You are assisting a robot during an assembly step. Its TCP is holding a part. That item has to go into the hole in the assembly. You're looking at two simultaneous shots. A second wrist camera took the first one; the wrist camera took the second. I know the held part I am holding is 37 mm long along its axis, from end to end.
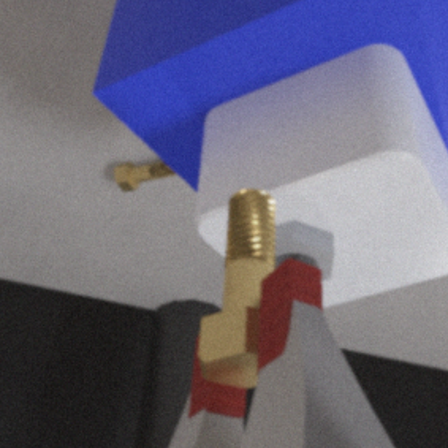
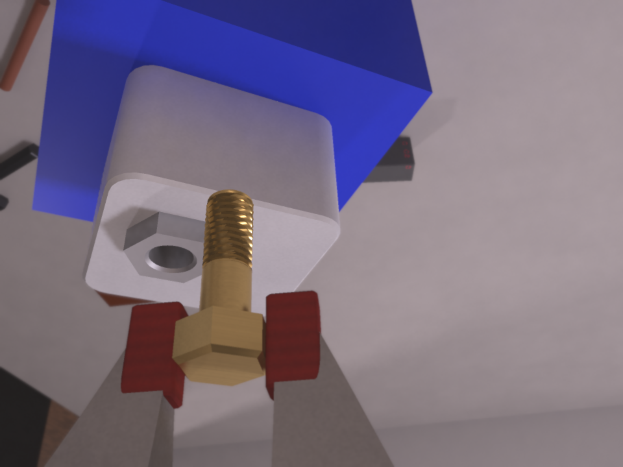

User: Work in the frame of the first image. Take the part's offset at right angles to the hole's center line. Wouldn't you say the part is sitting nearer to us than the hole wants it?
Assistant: Yes
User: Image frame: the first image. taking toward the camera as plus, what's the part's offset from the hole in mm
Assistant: +28.2 mm
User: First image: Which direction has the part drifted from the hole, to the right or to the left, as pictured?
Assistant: It has drifted to the left.
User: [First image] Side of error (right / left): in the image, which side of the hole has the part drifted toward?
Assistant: Left
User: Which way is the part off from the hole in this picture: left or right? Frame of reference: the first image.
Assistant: left
